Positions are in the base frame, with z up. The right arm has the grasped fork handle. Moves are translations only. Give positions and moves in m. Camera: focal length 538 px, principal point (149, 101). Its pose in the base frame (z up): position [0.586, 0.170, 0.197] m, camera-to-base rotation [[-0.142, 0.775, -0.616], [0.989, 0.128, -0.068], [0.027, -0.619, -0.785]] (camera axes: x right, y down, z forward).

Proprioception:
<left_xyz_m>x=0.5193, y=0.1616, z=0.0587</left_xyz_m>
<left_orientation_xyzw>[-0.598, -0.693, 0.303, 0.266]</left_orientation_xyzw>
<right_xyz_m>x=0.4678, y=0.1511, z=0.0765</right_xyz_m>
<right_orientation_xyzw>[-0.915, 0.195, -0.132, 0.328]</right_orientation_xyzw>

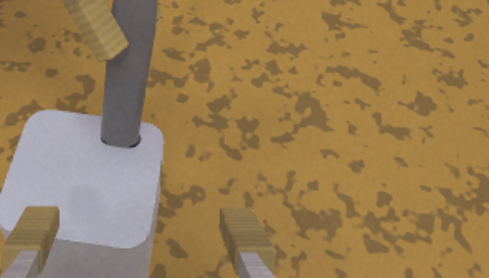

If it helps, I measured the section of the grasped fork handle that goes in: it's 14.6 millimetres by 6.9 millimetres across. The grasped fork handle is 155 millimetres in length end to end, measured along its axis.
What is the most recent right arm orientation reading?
[-0.915, 0.195, -0.132, 0.328]

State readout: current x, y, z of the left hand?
x=0.5193, y=0.1616, z=0.0587

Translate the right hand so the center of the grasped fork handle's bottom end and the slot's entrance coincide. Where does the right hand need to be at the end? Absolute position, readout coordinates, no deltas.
x=0.4644, y=0.1514, z=0.0751
